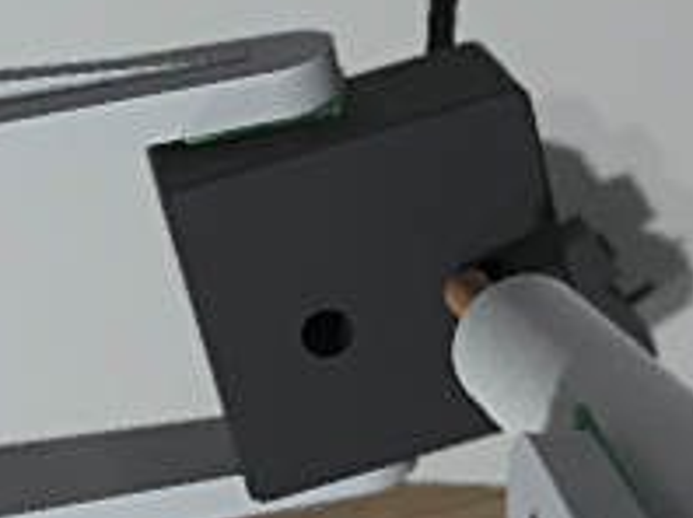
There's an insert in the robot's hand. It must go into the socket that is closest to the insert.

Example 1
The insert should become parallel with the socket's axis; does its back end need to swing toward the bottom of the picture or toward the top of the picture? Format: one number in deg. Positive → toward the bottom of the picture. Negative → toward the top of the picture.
2

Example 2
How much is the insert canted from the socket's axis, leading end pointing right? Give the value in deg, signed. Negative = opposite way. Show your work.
Leading end at (463, 288)
30 mm back along its center line: (596, 413)
If it were straight, that would be at (554, 431)
The difference has a component of 41.7 px right
At about 12.46 px/mm, that's 41.7 / 12.46 = 3.3 mm
Its back end leans asin(3.3 / 30) = 6° that way, so its leading end points left
Final answer: -6

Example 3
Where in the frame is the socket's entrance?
(492, 284)

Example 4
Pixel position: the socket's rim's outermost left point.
(466, 285)

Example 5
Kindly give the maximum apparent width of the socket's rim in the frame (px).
54 px

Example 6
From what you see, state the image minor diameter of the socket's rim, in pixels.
48 px

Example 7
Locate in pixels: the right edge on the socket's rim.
(518, 282)

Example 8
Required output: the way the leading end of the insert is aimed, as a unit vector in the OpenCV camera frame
[-0.23, -0.31, 0.92]

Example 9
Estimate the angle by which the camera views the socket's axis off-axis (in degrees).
27 degrees

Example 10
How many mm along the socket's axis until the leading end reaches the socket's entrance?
0.3 mm

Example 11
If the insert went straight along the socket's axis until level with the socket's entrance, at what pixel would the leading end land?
(462, 286)
